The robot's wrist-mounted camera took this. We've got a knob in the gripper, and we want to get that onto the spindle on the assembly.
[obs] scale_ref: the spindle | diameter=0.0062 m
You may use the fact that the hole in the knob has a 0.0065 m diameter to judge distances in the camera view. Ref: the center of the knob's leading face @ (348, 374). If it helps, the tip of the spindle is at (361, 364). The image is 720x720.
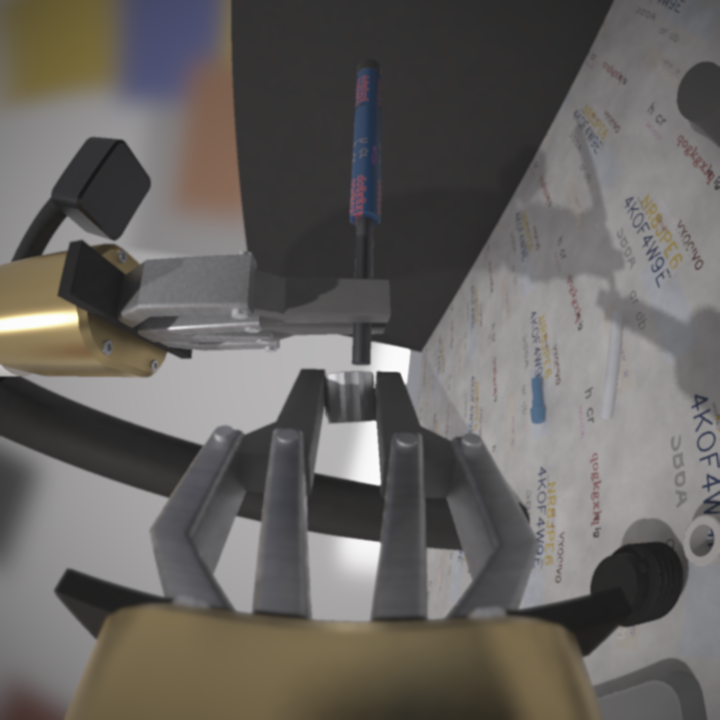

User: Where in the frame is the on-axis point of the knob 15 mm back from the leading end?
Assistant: (351, 421)

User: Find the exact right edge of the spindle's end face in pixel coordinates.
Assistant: (370, 364)

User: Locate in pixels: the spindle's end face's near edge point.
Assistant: (361, 362)

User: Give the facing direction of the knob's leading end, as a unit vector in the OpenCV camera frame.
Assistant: [-0.06, -0.98, 0.18]

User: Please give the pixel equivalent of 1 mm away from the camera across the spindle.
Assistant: 0.5

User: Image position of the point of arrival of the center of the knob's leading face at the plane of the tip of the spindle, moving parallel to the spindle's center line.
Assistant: (349, 363)

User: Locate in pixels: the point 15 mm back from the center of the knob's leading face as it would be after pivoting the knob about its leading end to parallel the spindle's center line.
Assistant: (347, 421)

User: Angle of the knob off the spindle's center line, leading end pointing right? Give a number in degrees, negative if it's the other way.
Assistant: -5

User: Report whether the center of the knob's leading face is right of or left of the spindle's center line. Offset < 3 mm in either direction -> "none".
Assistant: left

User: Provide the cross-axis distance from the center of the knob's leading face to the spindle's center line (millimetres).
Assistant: 3.9 mm

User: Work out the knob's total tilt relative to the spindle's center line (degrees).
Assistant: 5°
